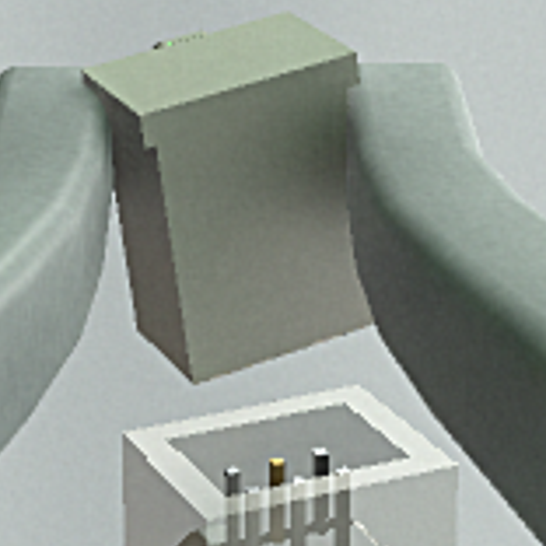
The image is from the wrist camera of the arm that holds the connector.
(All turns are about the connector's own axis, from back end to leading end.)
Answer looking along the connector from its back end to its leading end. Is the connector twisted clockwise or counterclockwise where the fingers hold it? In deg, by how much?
Counterclockwise, 24 deg
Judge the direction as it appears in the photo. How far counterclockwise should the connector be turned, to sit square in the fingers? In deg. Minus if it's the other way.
-24
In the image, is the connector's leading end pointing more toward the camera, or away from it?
Away
